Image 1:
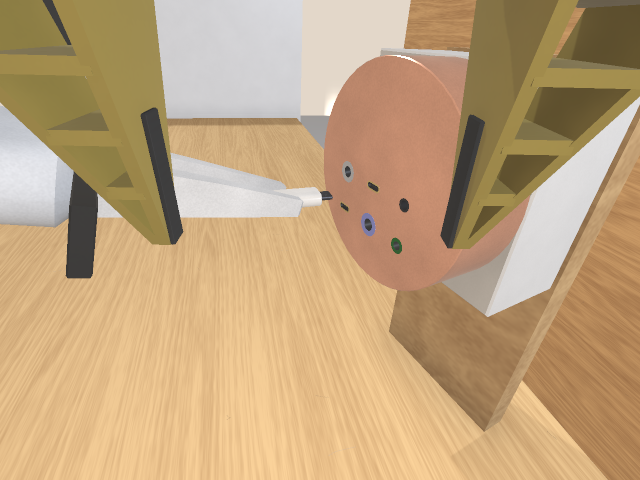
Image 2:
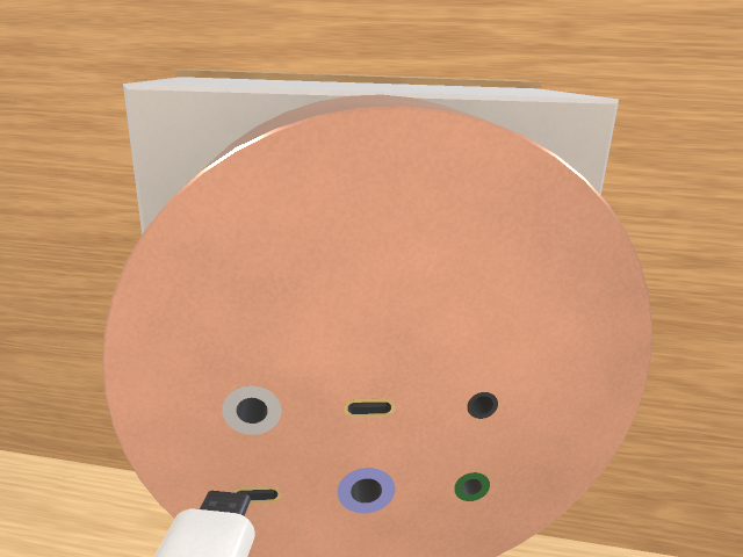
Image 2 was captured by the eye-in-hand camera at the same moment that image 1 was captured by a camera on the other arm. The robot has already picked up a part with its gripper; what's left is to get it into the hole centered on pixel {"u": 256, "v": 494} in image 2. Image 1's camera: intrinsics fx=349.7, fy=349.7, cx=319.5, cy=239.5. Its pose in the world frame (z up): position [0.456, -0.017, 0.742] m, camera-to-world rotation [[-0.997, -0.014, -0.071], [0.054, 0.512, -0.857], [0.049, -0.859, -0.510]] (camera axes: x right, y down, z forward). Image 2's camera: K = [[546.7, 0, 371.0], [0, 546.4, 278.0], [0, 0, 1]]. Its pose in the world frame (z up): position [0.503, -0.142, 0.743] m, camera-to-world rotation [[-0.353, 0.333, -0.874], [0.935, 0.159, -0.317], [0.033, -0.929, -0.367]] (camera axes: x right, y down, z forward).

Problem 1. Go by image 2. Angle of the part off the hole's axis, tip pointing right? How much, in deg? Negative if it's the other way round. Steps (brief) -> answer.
Tip at (229, 496)
10 mm back along its center line: (209, 539)
If it were straight, that would be at (220, 539)
The difference has a component of 10.8 px left
At about 6.04 px/mm, that's 10.8 / 6.04 = 1.8 mm
Its back end leans asin(1.8 / 10) = 10° that way, so its tip points right
Answer: 10
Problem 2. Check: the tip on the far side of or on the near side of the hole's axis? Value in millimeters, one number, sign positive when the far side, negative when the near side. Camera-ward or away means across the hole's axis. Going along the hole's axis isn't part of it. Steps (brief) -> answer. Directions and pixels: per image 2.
Image 2: tip at (229, 496), hole at (256, 494)
Image 1: tip at (330, 195), hole at (344, 207)
Let g be the gap along the axis, d the offset away from image 2's camera, and s the offset to the right in image 2
s ≈ -5.1 mm
In image 2 it looks 0.6 mm out along the axis: 0.69 g + 0.73 d + 0.02 s = 0.6
In image 1 it looks -7.9 mm across the axis (down is positive): 0.76 d + 0.65 s = -7.9
Solving: g = 7.4 mm, d = -6.0 mm
Answer: -6.0
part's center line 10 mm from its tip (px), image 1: (312, 196)
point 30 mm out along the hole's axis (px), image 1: (295, 216)
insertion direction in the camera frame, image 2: [-0.09, -0.37, 0.93]
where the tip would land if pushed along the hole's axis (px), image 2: (235, 468)
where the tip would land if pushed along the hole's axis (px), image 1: (341, 193)
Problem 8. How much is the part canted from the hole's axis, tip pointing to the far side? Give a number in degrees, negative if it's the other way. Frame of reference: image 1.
-9
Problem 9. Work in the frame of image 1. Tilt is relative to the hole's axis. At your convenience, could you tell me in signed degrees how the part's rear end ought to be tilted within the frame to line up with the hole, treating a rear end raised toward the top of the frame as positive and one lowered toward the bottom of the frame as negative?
-5°
